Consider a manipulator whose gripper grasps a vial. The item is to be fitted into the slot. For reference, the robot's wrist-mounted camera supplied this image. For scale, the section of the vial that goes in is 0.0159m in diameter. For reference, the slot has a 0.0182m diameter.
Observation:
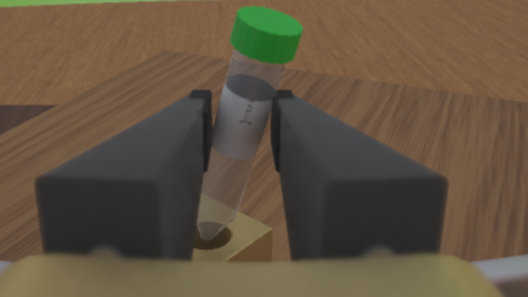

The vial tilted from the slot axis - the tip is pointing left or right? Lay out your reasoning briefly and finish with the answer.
Tip at (206, 236)
50 mm back along its center line: (238, 127)
If it were straight, that would be at (200, 114)
The difference has a component of 37.6 px right
At about 3.1 px/mm, that's 37.6 / 3.1 = 12.1 mm
Its rear end leans asin(12.1 / 50) = 14° that way, so its tip points left
=> Left
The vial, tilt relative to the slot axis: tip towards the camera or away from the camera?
Away
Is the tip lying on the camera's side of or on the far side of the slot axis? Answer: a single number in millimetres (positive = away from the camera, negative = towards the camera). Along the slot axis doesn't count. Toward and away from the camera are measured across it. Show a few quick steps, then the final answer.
Tip at (206, 236), slot at (206, 233)
Gap along the axis ≈ 0.7 mm
Pushed straight in, it lands at (206, 238)
Its miss has a component of 4.3 px towards the camera
Scale that way ≈ 1.6 px/mm
Offset = 4.3 / 1.6 = 2.7 mm
=> -2.7
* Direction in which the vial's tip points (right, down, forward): [-0.24, 0.89, 0.39]
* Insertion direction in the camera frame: [0.01, 0.96, 0.29]
